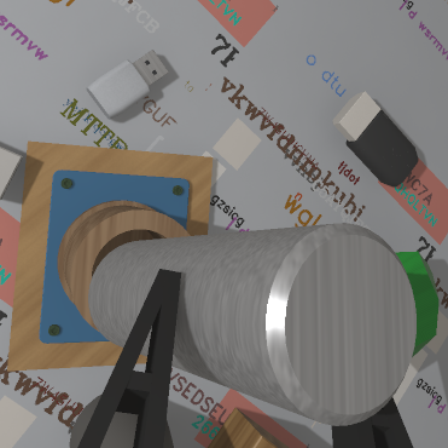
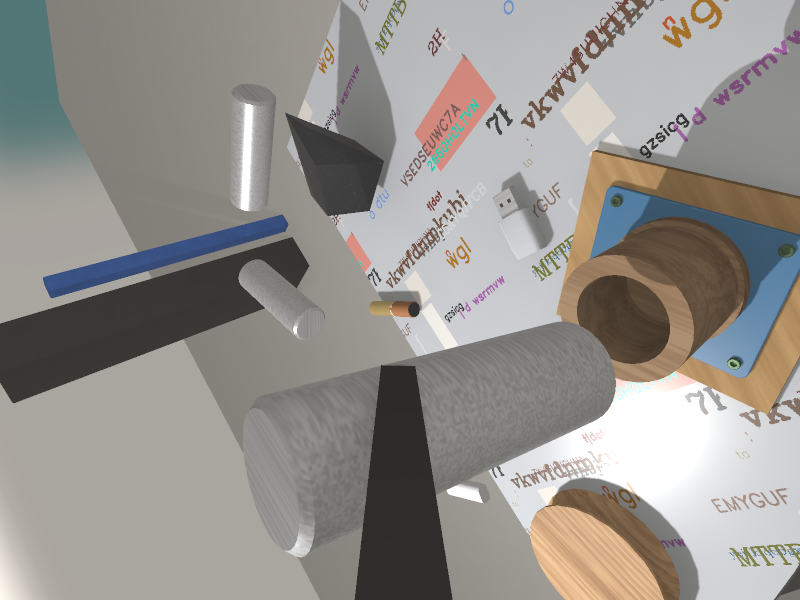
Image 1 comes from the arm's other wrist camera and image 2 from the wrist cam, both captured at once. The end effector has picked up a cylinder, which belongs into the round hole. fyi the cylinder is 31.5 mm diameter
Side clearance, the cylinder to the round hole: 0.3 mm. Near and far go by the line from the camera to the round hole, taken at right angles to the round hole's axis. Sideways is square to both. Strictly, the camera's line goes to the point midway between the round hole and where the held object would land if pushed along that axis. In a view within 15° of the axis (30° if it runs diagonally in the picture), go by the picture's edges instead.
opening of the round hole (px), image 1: (138, 274)
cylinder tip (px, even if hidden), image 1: (138, 293)
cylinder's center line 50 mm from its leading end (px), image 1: (216, 303)
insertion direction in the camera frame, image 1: [-0.39, 0.04, 0.92]
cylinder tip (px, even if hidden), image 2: (571, 371)
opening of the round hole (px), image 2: (620, 320)
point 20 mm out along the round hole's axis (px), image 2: (589, 342)
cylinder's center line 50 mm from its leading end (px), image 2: (449, 413)
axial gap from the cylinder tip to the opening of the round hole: 30 mm
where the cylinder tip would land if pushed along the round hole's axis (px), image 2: (619, 334)
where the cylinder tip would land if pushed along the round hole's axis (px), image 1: (123, 277)
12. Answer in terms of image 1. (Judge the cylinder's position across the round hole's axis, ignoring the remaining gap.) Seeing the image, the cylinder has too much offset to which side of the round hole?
The left
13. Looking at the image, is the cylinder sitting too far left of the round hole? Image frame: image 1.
Yes
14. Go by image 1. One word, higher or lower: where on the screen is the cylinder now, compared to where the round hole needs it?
lower
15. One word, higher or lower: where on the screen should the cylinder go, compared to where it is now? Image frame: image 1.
higher
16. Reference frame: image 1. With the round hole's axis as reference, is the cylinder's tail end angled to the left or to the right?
right
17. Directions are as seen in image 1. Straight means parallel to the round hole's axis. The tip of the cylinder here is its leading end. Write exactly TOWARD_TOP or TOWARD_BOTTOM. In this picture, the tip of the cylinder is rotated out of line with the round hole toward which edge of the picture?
TOWARD_BOTTOM
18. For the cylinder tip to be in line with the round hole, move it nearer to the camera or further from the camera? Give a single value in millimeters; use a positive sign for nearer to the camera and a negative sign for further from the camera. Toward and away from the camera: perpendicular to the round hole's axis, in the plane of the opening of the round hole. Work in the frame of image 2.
4
